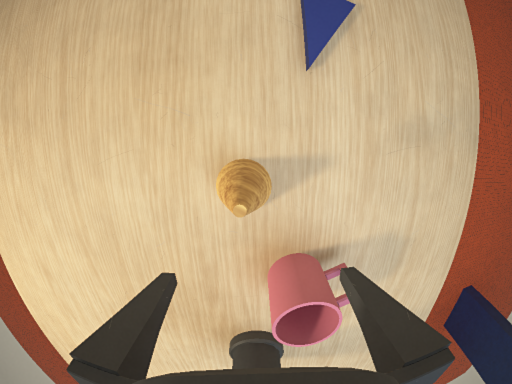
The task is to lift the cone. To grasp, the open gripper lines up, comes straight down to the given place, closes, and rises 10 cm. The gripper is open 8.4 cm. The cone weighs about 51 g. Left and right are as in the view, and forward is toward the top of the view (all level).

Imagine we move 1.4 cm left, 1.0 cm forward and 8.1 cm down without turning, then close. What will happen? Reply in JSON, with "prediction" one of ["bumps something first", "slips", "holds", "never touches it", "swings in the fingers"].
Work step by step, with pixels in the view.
Open fingertips: [188, 206] and [291, 203]
Their height above the table: 6.7 cm
Way in: clear.
The fingers overlap it by 0.7 cm from their tips.
Width at the pads: 1.4 cm
Once gripped, the pads press on it about 20° from head-on.
Weight: about 51 g
Center of mass: [242, 192], 0.3 cm horizontally from the middle of where it's gripped
The pads can hold that.
Answer: {"prediction": "holds"}
